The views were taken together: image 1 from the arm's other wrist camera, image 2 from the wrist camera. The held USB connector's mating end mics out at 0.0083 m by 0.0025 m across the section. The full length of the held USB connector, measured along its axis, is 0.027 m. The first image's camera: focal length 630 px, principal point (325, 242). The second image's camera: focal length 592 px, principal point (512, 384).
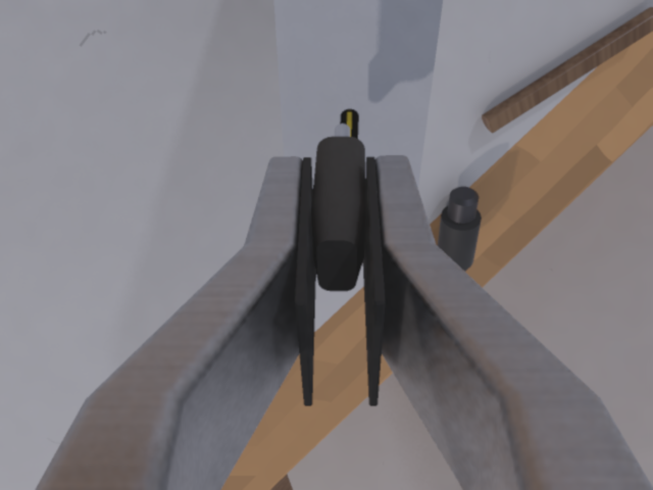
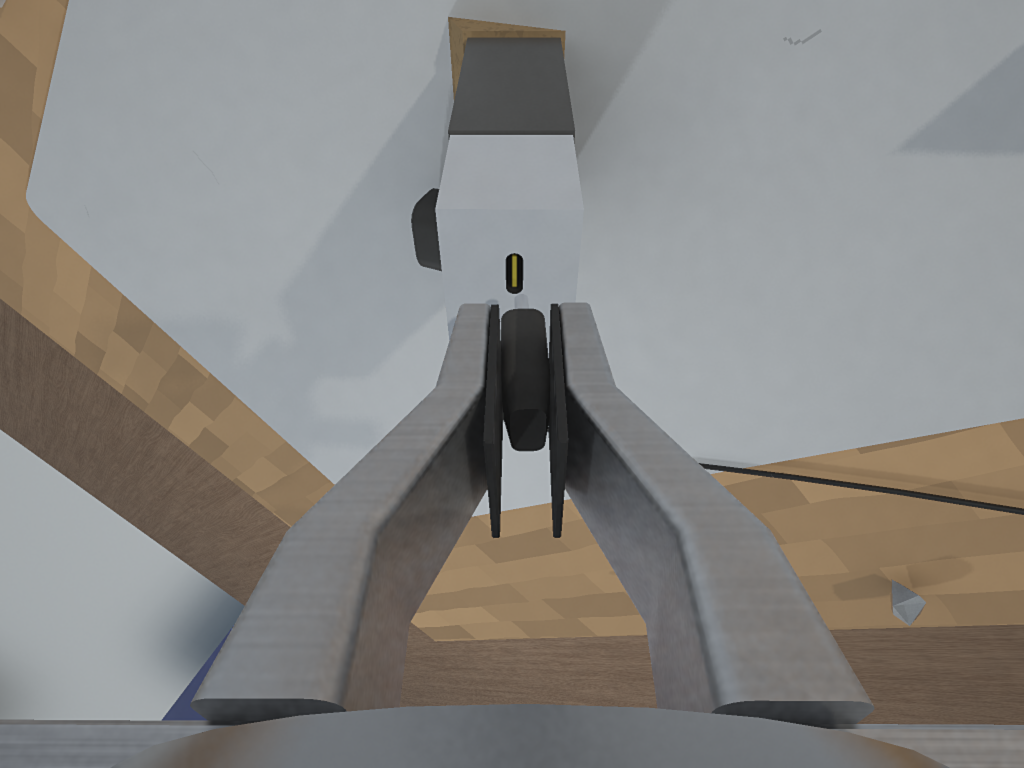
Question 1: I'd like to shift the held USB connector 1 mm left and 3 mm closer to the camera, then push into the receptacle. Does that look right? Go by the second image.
Yes. It's already straight, so go ahead.
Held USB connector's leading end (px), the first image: (342, 144)
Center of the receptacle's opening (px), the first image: (349, 130)
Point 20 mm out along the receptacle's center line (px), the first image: (351, 208)
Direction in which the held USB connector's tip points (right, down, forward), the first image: [0.04, -0.70, 0.71]
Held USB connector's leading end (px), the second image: (521, 311)
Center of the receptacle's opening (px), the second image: (514, 274)
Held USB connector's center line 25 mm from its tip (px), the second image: (527, 418)
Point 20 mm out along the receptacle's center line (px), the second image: (513, 346)
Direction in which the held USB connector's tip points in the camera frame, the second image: [-0.02, -0.72, 0.69]
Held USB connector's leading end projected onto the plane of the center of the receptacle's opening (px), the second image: (521, 286)
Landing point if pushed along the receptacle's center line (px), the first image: (341, 117)
